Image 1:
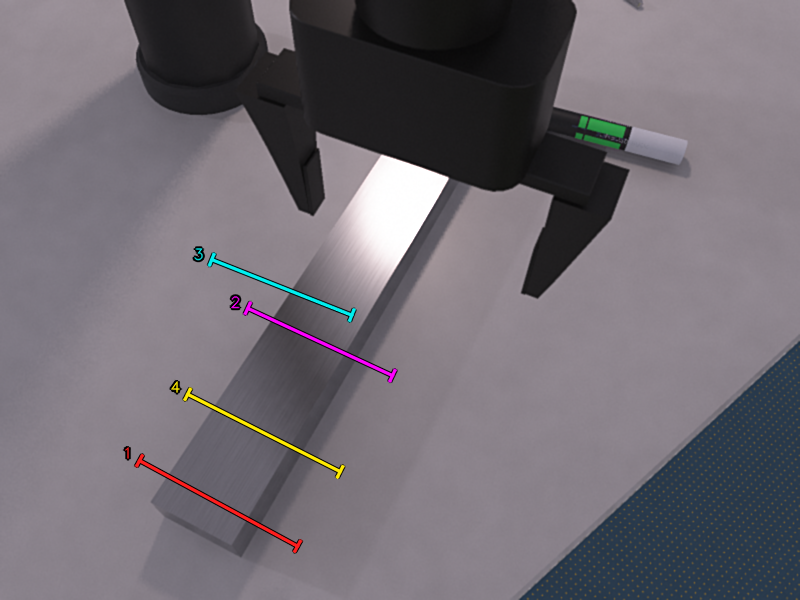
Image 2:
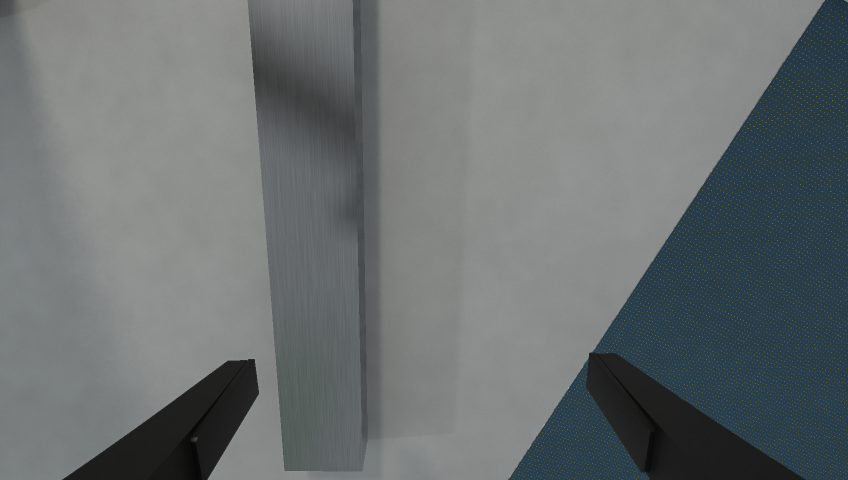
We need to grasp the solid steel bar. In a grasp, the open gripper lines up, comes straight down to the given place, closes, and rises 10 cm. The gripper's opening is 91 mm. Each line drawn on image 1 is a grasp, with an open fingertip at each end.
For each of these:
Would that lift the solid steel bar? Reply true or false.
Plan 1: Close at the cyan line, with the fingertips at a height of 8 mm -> false
